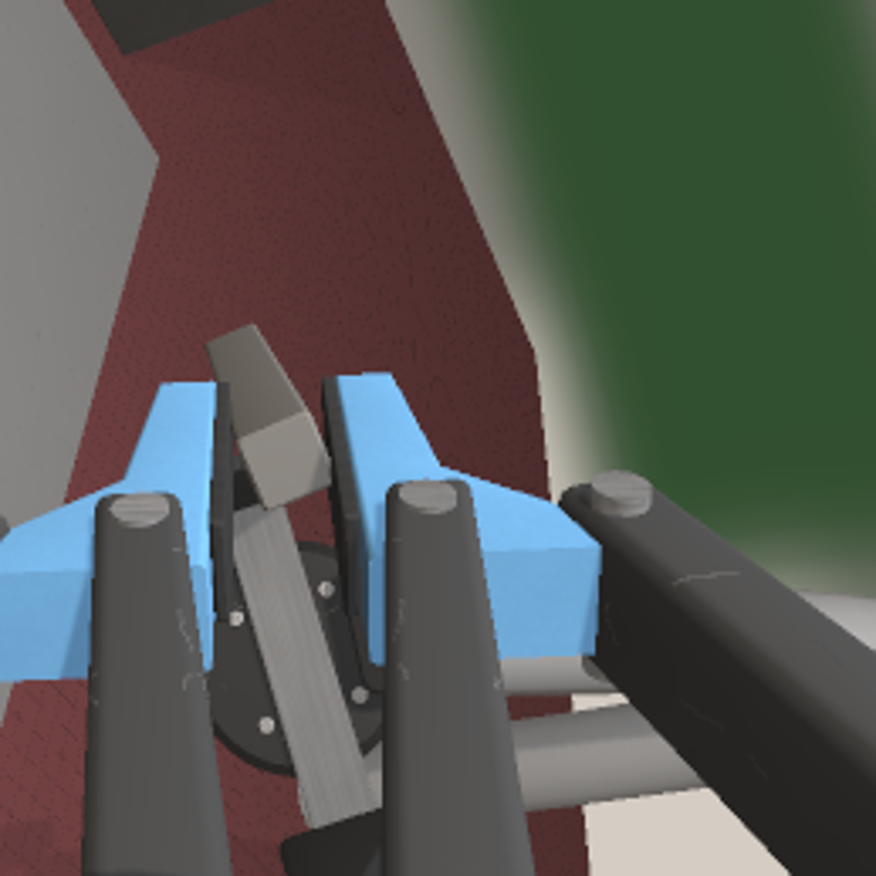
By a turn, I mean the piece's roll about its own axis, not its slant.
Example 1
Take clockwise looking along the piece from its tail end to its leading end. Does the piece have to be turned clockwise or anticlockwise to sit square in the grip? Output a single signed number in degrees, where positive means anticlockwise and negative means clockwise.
-20
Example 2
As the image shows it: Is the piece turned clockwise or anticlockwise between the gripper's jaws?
Anticlockwise
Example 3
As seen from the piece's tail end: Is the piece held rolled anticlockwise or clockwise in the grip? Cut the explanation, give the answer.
Anticlockwise
